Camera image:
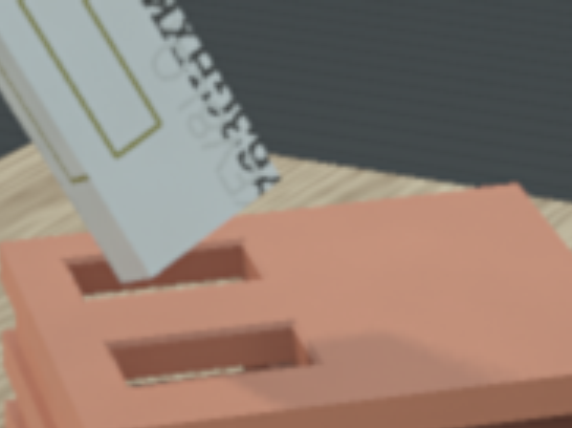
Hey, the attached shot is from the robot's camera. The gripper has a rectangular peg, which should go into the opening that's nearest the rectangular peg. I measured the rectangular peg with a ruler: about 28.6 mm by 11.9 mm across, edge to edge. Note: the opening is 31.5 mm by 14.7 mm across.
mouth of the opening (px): [212, 353]
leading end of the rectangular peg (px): [201, 231]
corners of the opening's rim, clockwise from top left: [108, 344], [292, 322], [317, 362], [129, 385]
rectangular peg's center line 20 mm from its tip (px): [137, 126]
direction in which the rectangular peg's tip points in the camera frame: [0.53, 0.80, 0.29]
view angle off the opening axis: 62.5 deg
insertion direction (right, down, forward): [0.01, 0.82, 0.57]
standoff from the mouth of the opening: 17.6 mm
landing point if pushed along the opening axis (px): [201, 328]
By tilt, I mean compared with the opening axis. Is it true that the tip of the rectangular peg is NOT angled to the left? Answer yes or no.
yes
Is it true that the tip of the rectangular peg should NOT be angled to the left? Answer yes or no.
no
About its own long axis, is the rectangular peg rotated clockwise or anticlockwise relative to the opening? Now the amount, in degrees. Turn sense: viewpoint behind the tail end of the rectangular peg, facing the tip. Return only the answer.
19.9 deg anticlockwise
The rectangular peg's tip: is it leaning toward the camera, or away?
toward
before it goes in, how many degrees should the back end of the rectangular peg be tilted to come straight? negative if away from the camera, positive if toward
+13.7°
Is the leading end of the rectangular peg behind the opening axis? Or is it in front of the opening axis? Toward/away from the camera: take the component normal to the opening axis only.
behind
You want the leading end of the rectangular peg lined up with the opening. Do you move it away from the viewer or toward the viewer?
toward
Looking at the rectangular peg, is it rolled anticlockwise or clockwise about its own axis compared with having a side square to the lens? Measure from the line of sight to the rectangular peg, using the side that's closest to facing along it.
anticlockwise
